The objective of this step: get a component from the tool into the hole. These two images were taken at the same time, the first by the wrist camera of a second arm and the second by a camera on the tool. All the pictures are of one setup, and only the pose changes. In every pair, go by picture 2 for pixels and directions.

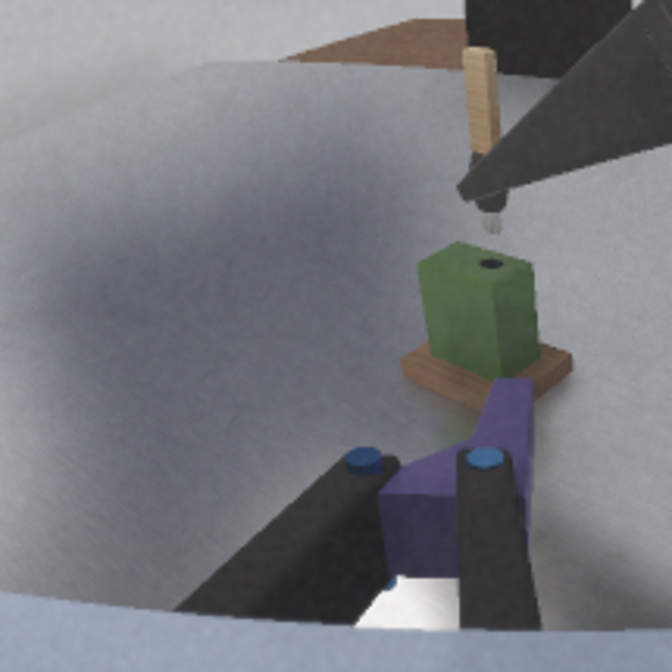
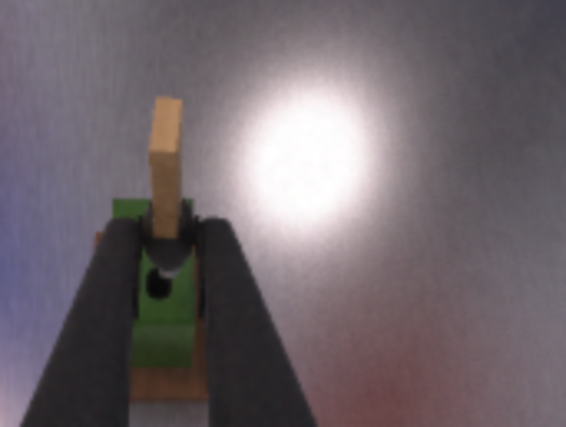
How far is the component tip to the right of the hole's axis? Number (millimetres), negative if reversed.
2.6
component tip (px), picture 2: (169, 264)
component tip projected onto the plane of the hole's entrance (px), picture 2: (169, 282)
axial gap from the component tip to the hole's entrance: 10.8 mm

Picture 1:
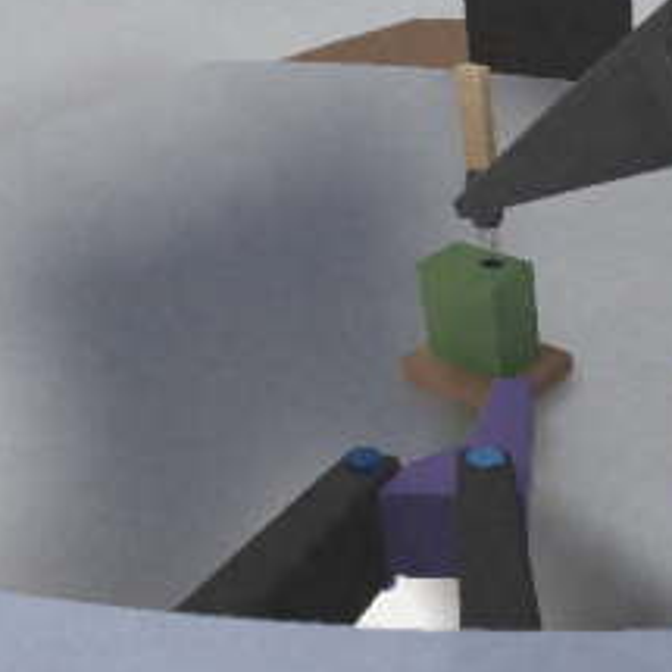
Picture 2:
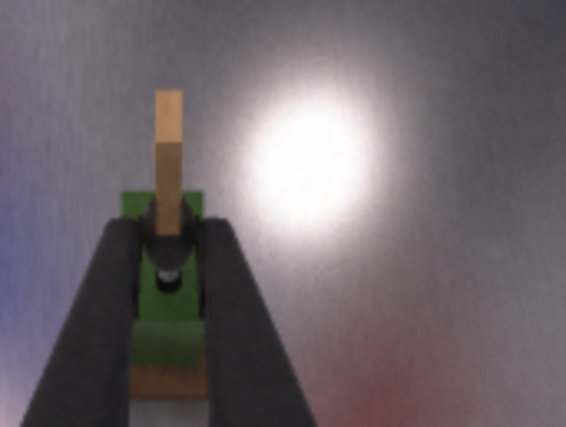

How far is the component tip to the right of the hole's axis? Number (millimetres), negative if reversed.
0.0
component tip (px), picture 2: (168, 266)
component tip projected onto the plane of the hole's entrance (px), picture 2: (168, 277)
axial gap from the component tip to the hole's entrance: 6.0 mm
